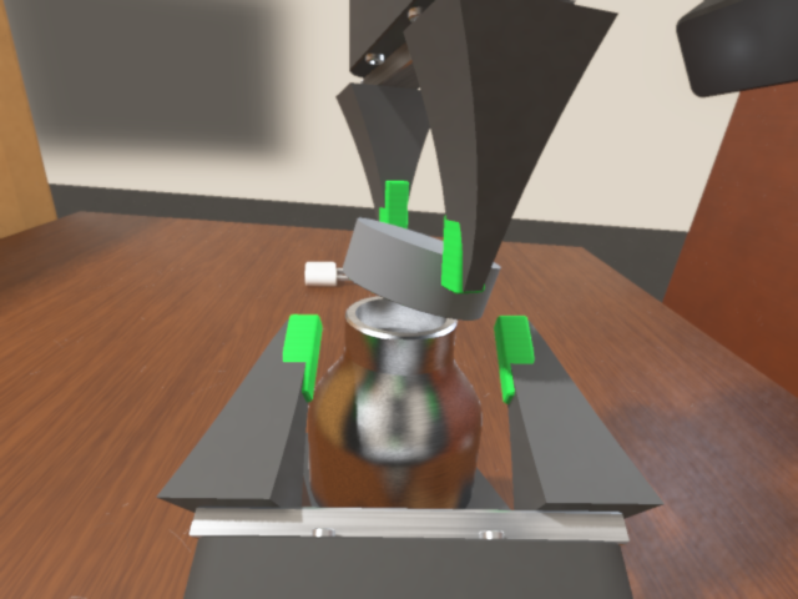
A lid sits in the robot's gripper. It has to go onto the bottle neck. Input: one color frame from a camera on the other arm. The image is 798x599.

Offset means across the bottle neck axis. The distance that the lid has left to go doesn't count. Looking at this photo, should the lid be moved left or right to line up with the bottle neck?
It should be moved left.
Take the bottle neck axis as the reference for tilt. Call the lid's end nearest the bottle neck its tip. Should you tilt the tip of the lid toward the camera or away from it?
away
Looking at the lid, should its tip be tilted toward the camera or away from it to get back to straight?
away
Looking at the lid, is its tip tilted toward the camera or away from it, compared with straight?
toward
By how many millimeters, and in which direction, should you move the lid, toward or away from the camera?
11 mm away from the camera
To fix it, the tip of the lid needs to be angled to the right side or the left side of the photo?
It needs to be angled to the right side.
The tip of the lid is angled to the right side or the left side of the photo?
It is angled to the left side.
